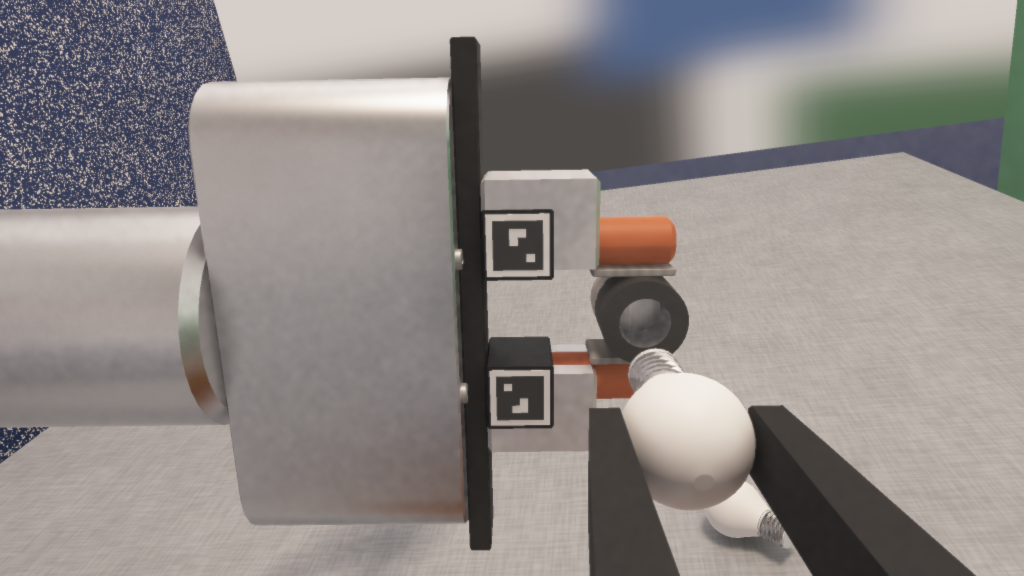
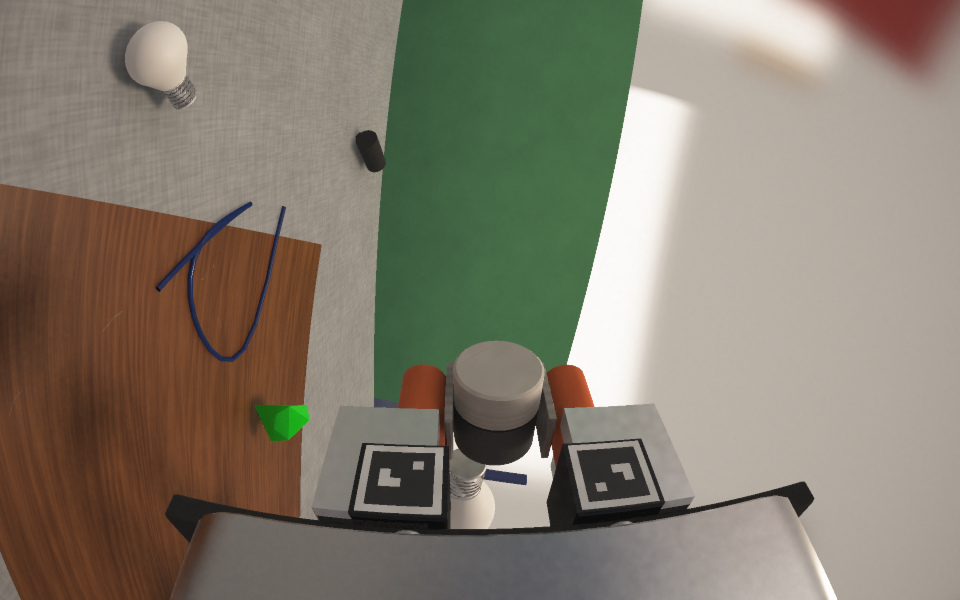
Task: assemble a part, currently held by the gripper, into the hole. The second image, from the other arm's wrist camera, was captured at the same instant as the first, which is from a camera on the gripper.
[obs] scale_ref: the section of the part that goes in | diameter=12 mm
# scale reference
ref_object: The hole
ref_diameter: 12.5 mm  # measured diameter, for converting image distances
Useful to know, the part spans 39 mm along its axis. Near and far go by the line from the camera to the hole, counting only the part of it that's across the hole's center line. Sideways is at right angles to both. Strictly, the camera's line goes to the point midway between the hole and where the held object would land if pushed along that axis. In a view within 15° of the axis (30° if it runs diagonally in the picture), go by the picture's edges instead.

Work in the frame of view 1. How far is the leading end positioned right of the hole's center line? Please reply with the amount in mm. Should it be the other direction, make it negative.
-3.7
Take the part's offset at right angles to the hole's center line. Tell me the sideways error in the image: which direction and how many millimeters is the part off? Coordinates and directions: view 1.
Left, 3.7 mm
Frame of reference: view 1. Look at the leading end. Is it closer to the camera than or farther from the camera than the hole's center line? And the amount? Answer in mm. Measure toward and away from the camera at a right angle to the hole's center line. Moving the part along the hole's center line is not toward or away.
6.0 mm farther
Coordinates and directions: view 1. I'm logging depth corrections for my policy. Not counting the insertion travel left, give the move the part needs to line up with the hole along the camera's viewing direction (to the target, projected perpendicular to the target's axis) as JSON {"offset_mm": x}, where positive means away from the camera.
{"offset_mm": -6.0}
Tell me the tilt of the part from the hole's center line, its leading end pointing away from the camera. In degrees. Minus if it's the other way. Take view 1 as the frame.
-6
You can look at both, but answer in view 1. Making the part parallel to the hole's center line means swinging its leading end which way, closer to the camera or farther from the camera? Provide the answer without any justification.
Farther
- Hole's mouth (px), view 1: (645, 323)
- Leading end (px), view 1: (653, 370)
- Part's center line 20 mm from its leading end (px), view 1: (675, 419)
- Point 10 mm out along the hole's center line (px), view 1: (653, 337)
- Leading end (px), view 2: (466, 462)
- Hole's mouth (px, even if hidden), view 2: (493, 434)
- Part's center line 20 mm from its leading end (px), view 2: (459, 496)
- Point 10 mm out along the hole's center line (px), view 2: (491, 456)
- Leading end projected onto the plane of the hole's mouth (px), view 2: (467, 434)
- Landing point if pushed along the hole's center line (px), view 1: (642, 350)
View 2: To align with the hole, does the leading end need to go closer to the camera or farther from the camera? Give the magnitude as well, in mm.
0.8 mm farther
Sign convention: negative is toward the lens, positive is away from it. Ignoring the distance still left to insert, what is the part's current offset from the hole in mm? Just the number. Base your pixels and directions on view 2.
-0.8
